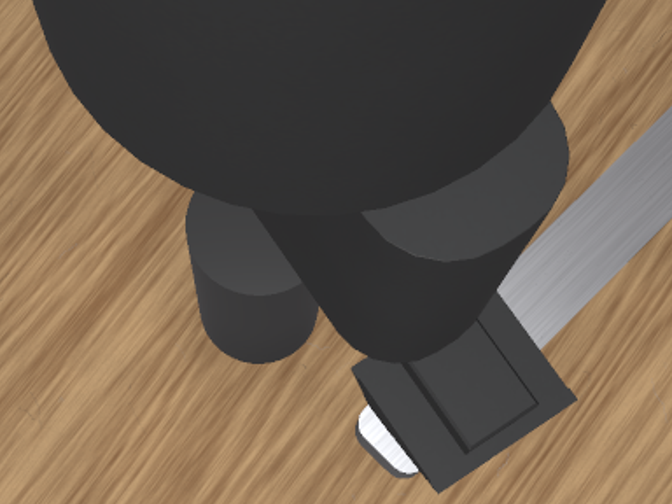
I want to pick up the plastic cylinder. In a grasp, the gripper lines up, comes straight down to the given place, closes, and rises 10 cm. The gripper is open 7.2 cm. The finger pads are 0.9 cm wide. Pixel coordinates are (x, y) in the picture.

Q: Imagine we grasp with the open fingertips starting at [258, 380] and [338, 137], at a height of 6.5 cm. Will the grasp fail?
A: No.
